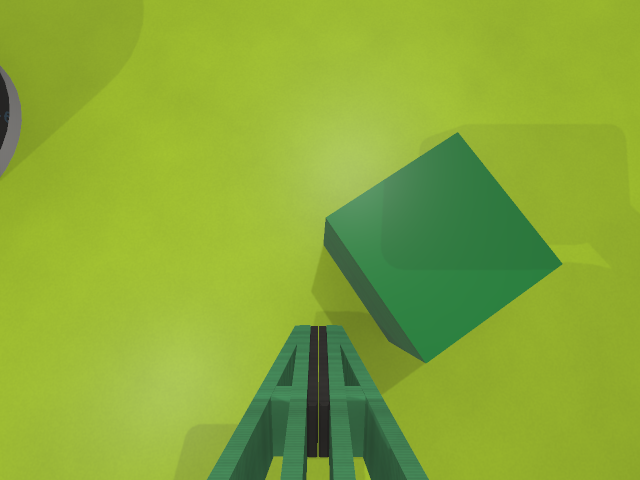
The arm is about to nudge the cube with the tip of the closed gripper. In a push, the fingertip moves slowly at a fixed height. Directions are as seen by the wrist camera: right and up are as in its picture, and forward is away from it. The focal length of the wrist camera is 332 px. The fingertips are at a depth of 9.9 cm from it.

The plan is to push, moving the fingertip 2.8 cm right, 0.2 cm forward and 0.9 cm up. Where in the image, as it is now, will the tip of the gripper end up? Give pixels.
(409, 315)

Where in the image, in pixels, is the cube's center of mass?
(418, 252)

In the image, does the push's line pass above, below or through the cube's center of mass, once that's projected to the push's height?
Below it

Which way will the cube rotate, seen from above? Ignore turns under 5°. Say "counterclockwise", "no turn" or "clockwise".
counterclockwise

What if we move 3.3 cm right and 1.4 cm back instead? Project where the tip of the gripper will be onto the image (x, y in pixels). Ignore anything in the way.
(445, 362)
